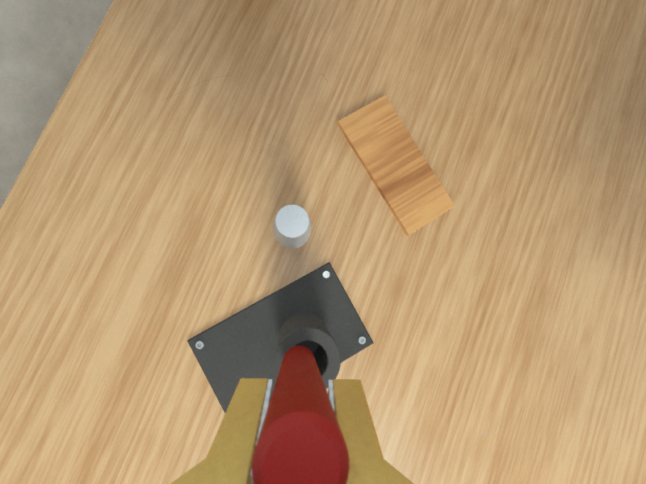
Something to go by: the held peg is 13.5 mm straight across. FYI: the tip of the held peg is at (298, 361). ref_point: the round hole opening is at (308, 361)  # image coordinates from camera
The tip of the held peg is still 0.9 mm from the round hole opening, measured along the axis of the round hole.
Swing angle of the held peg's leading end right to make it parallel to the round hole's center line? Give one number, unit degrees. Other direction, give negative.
0
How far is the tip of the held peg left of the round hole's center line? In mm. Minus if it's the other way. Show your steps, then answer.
Leading end at (298, 361), round hole at (308, 361)
Gap along the axis ≈ 0.9 mm
Pushed straight in, it lands at (298, 361)
Its miss has a component of 9.2 px left
Scale that way ≈ 2.37 px/mm
Offset = 9.2 / 2.37 = 3.9 mm
Answer: +3.9
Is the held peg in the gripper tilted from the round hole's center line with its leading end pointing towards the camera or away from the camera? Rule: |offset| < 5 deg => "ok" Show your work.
If it were straight, the held peg would be seen about 16° from end-on
It's seen about 9° from end-on
Its tail end leans 16 - 9 = 7° towards the camera, so its leading end points away from the camera
Answer: Away
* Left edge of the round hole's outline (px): (288, 364)
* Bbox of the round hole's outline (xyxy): [288, 341, 327, 381]
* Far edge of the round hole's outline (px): (310, 381)
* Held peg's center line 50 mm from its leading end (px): (299, 392)
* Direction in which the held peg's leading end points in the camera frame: [-0.07, 0.22, 0.97]
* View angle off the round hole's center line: 16 deg
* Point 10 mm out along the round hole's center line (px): (309, 368)
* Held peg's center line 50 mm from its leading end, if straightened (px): (303, 420)
